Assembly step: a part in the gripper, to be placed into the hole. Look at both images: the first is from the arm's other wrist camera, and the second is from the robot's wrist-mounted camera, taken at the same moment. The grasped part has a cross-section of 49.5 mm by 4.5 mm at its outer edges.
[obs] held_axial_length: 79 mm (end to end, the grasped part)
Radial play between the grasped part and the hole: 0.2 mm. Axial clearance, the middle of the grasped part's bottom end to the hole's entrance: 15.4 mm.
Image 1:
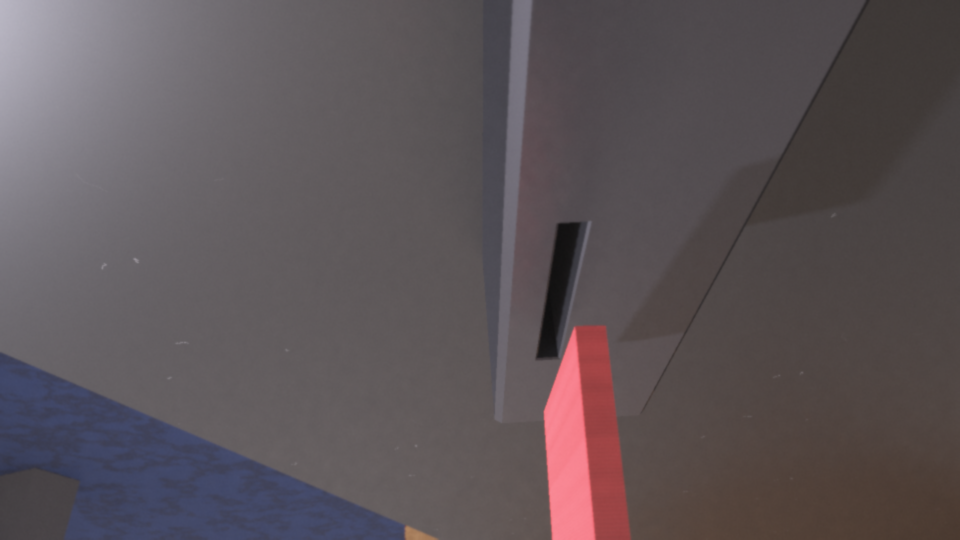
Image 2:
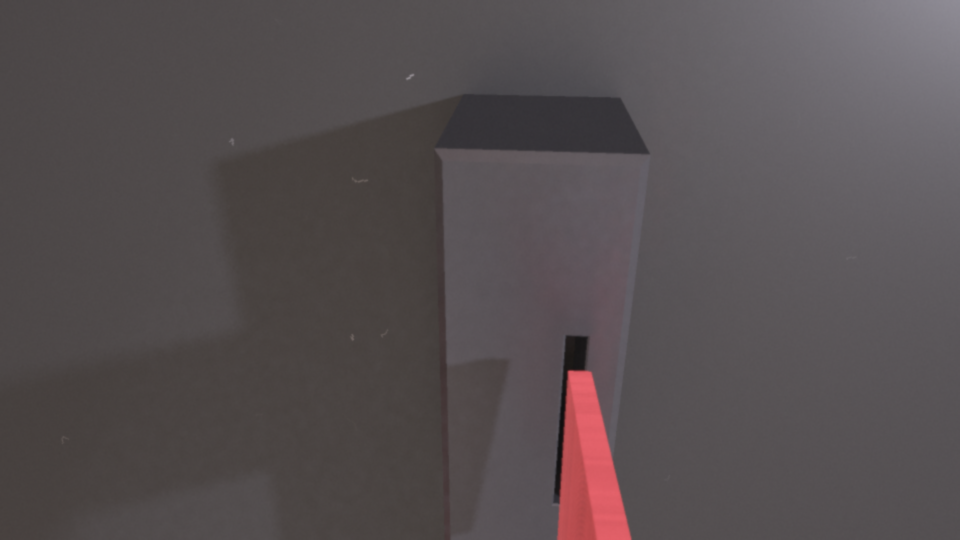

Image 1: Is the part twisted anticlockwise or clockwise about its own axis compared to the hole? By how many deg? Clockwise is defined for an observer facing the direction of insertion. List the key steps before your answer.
Across its tip, its midline runs from [556, 376] to [581, 375]
Matched to the hole, that would run from [556, 376] to [581, 375]
So it's rolled about 0°
So: 0°

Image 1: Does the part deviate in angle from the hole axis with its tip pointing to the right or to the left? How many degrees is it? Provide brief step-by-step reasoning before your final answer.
Tip at [569, 375]
20 mm back along its center line: [579, 491]
If it were straight, that would be at [585, 488]
The difference has a component of 7.0 px to the left
At about 6.08 px/mm, that's 7.0 / 6.08 = 1.2 mm
Its rear end leans asin(1.2 / 20) = 3° that way, so its tip points to the right
So: 3° right

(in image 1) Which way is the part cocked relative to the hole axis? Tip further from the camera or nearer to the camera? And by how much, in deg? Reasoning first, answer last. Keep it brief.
If it were straight, the part would be seen about 66° from end-on
It's seen about 73° from end-on
Its rear end leans 73 - 66 = 7° further from the camera, so its tip points nearer to the camera
So: 7° nearer
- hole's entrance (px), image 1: [558, 302]
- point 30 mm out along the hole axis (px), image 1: [581, 455]
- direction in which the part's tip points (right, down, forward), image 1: [-0.02, -0.89, 0.45]
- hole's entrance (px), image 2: [569, 427]
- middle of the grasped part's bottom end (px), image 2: [572, 474]
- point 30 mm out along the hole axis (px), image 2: [575, 528]
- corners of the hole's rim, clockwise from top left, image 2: [565, 336], [588, 337], [572, 506], [553, 504]
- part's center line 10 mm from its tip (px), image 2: [576, 505]
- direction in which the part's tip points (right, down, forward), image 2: [0.05, -0.33, 0.94]
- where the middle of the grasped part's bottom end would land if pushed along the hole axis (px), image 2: [569, 427]
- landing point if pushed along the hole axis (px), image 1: [558, 302]
